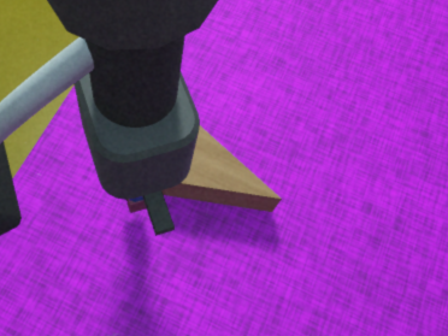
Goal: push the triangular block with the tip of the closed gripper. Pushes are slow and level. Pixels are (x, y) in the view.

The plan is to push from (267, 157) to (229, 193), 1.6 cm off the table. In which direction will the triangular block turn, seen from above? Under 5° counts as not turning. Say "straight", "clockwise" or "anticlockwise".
clockwise
